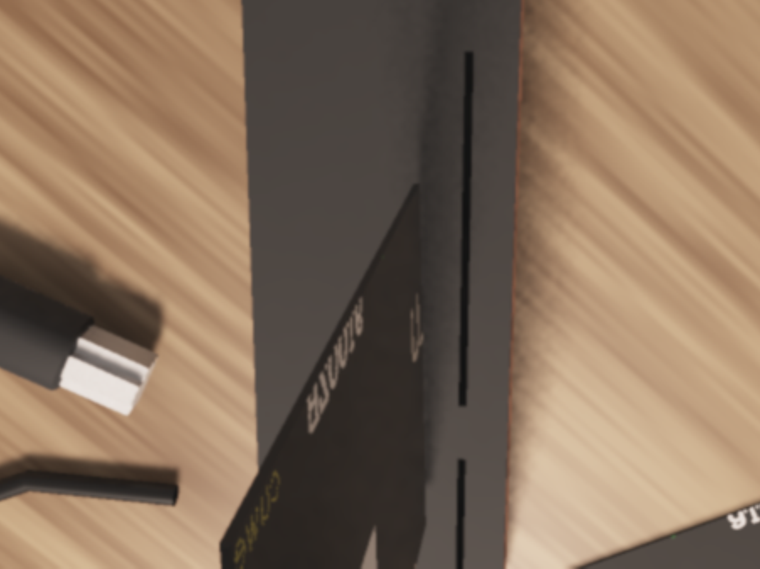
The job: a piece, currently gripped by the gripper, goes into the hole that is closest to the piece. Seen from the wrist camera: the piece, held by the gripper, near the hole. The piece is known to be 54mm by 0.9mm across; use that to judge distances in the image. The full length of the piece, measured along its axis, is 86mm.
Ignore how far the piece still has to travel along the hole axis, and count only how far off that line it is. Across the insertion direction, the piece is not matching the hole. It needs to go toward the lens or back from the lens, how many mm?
Toward the lens, 18.7 mm.
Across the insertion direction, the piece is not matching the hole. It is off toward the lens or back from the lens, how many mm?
Back from the lens, 18.7 mm.
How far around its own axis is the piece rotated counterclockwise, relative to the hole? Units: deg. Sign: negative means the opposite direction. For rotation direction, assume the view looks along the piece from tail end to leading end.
1
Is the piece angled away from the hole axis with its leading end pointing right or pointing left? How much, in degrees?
Right, 3 deg
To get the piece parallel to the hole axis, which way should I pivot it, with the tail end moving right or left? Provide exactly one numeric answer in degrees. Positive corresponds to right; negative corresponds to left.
3
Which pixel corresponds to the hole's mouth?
(465, 236)
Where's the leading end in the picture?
(420, 361)
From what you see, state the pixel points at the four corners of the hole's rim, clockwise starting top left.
(464, 58), (473, 58), (466, 400), (458, 400)
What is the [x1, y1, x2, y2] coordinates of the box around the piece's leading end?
[413, 192, 426, 516]
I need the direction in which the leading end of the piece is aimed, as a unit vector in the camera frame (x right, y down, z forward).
[0.08, -0.26, 0.96]
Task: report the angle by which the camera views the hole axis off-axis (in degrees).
19 deg
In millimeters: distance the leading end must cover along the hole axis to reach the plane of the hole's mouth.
4.1 mm
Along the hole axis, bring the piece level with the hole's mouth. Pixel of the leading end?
(422, 349)
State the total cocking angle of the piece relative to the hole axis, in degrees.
3 deg
